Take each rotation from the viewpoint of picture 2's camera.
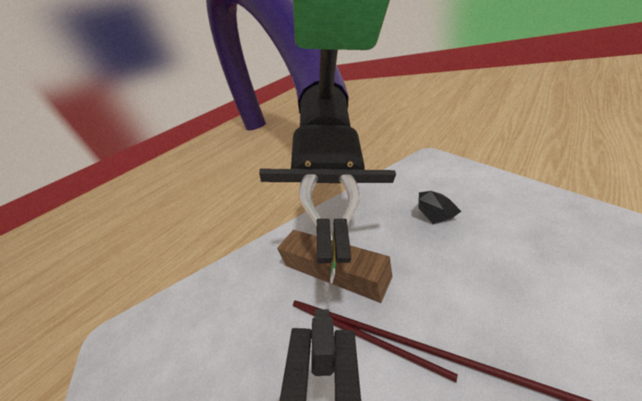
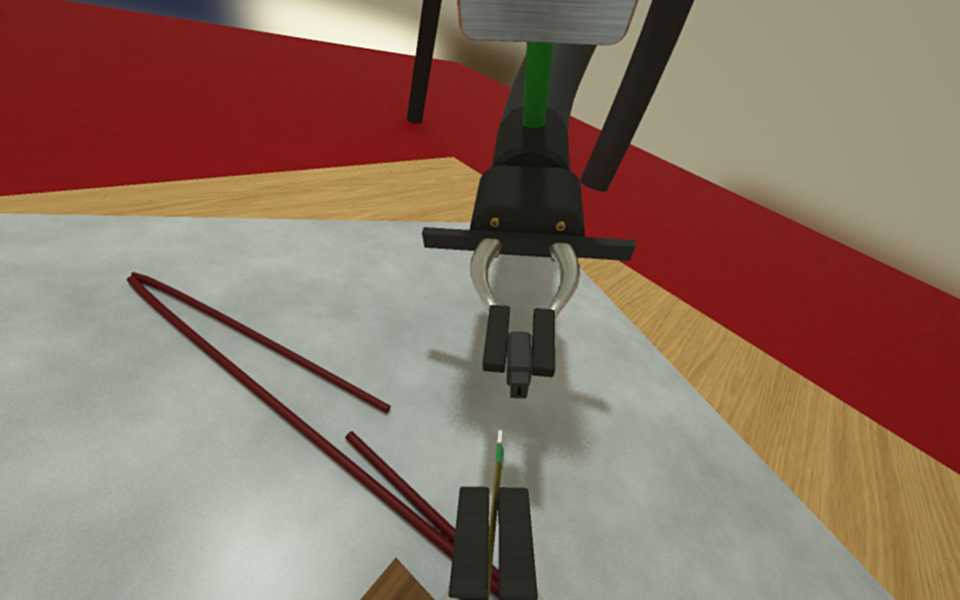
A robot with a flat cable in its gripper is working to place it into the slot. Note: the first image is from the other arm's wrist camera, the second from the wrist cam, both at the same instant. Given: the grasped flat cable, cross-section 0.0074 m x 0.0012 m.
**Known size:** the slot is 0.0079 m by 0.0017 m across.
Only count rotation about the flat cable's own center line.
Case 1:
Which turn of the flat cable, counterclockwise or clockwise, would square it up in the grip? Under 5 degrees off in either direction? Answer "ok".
clockwise
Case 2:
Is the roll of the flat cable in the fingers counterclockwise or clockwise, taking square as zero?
counterclockwise
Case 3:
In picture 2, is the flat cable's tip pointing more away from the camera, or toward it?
away
